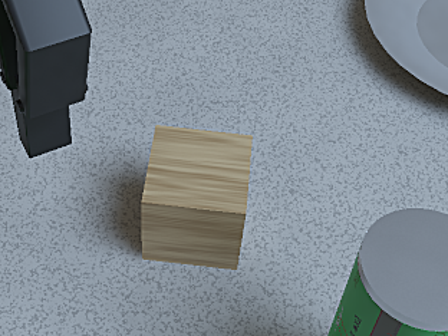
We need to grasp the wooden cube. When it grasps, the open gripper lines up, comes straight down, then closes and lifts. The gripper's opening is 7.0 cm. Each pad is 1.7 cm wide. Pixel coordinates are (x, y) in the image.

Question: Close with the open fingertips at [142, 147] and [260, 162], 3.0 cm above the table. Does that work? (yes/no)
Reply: yes
